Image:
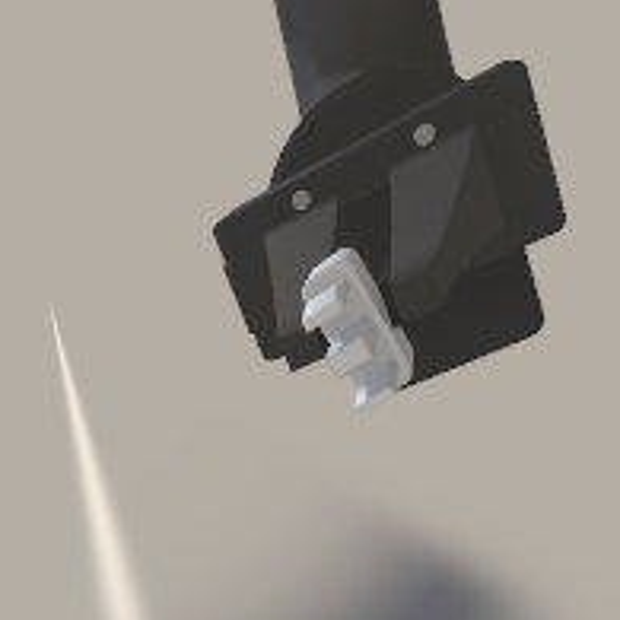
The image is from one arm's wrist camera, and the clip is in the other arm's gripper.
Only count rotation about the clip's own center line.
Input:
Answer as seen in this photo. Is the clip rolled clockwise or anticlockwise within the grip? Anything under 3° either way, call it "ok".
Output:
anticlockwise
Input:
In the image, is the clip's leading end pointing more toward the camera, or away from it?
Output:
toward
